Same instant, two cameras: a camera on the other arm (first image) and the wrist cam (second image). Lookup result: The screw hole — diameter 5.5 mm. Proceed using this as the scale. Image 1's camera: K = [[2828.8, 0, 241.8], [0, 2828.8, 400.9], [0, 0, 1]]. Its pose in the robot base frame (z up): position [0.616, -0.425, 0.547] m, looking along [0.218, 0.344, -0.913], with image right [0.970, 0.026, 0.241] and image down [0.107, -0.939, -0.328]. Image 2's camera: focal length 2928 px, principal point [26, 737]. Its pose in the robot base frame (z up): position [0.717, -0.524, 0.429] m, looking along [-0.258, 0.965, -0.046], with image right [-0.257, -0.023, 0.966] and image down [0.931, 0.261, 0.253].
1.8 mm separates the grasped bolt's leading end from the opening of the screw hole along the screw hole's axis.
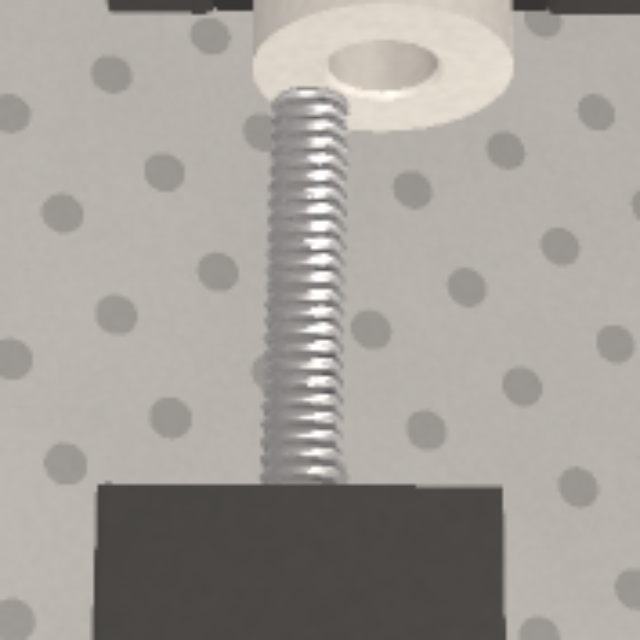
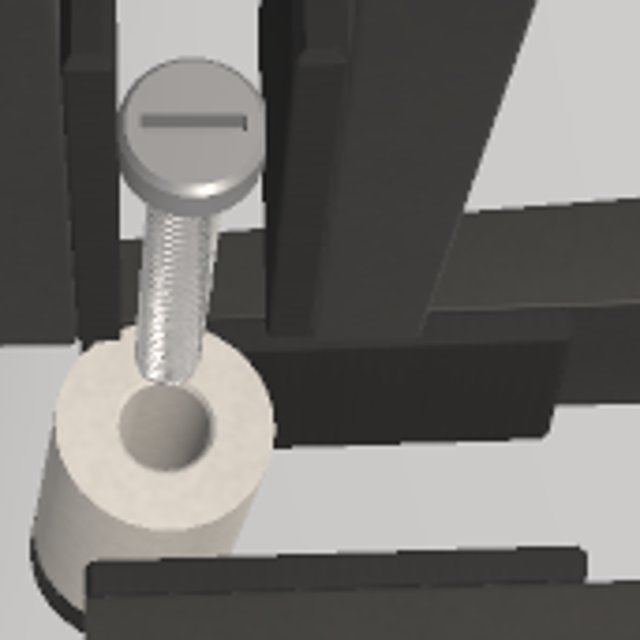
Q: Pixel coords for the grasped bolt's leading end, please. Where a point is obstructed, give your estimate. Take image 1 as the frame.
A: [310, 101]
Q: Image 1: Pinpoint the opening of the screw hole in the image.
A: [382, 70]
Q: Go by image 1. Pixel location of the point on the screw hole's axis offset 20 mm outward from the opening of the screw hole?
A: [383, 439]
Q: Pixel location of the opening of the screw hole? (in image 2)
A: [165, 425]
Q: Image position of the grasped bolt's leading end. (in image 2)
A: [167, 356]
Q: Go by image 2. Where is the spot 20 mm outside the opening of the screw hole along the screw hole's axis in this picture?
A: [205, 291]
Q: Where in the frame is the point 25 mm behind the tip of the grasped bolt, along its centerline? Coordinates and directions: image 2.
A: [189, 164]
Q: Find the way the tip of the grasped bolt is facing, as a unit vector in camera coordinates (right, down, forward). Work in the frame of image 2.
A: [0.00, 0.27, 0.96]
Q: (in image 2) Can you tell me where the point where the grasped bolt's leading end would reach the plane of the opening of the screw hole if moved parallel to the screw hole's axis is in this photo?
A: [163, 368]
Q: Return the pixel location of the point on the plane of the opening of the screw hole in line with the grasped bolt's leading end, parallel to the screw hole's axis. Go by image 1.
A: [310, 69]
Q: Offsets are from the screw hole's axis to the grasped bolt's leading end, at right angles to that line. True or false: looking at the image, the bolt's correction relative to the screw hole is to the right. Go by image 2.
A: True
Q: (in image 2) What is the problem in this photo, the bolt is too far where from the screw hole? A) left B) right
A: A
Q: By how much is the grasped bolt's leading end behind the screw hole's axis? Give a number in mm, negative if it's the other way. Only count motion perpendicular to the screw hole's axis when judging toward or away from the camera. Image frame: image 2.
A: 3.5
